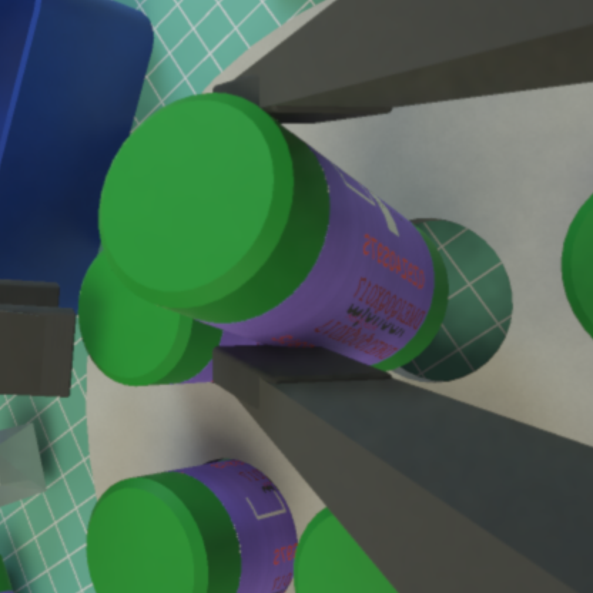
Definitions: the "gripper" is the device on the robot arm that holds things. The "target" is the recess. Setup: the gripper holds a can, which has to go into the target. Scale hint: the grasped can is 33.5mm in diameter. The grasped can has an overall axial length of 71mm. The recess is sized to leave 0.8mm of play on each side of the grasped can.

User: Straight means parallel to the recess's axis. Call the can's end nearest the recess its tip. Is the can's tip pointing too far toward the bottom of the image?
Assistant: Yes
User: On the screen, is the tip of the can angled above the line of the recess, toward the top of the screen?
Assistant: No
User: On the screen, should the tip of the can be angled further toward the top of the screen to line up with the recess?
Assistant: Yes
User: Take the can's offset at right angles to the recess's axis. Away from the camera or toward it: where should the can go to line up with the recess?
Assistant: Toward it
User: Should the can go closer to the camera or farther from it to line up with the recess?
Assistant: Closer
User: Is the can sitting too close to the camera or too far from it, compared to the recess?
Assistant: Too far
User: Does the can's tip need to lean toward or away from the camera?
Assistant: It needs to lean toward the camera.
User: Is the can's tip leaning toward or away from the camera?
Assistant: It's leaning away from the camera.
